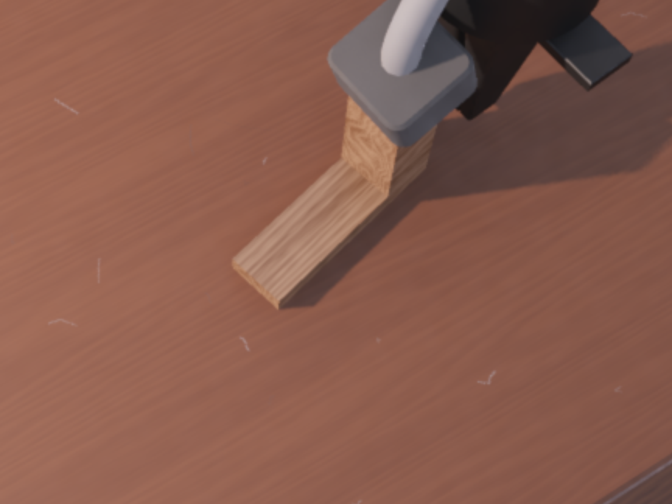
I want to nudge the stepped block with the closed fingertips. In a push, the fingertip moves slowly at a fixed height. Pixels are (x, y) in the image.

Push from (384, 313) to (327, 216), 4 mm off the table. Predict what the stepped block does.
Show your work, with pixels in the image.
In the image, it goes mostly up.
The center of mass is at (367, 160). Projected to the push's height, it's at (363, 182).
The push's line passes left of the center of mass.
Pushing up, left of the center of mass, turns it clockwise.
Answer: It slides, and turns clockwise by about 35° (seen from above).
